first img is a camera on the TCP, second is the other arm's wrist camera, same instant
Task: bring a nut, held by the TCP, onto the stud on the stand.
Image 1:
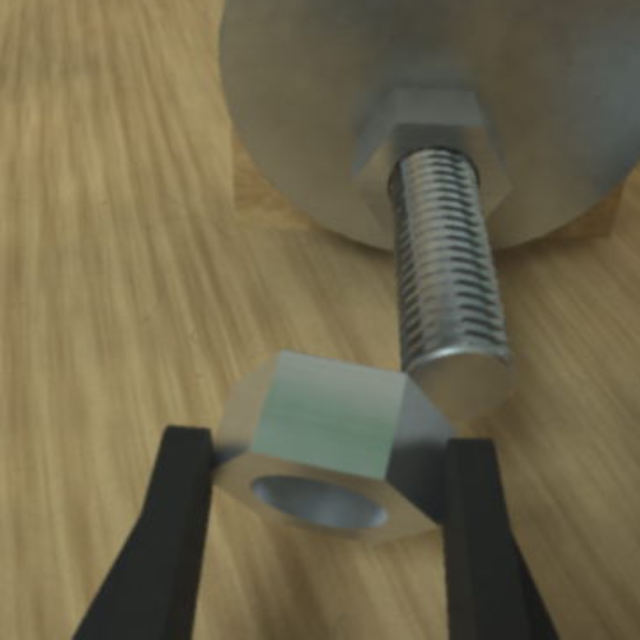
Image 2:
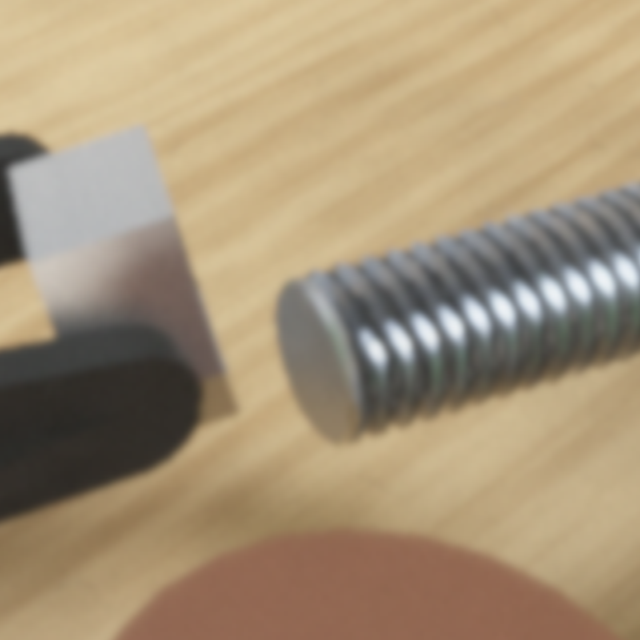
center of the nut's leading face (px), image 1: x=343, y=407
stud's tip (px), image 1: x=459, y=388
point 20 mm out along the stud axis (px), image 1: x=473, y=512
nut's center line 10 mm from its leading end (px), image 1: x=325, y=477
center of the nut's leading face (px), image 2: x=193, y=268
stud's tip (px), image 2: x=310, y=362
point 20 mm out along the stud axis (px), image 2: x=101, y=422
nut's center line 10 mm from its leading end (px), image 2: x=95, y=302
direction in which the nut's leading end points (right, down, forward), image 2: [0.95, -0.32, -0.05]
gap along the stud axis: 4.6 mm
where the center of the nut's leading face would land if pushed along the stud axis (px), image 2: x=237, y=257
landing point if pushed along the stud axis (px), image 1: x=344, y=381
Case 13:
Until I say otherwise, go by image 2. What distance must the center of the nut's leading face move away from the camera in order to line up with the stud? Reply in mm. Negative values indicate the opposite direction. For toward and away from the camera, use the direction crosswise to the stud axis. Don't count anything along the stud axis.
-10.9
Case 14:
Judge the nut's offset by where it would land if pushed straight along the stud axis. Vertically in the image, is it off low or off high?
High
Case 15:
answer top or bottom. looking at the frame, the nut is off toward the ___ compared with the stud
top
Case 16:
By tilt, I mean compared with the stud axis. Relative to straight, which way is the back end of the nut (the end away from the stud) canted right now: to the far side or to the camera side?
Far side
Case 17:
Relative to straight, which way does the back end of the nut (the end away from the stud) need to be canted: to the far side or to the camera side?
Camera side
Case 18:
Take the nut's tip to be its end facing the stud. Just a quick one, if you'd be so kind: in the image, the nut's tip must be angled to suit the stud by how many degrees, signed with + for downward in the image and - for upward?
+3°
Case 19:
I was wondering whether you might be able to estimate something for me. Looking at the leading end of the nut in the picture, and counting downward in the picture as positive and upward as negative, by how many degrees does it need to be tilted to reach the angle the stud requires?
+3°
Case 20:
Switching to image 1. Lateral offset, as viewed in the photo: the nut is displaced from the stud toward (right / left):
Left
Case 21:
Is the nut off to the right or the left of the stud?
It's off to the left.
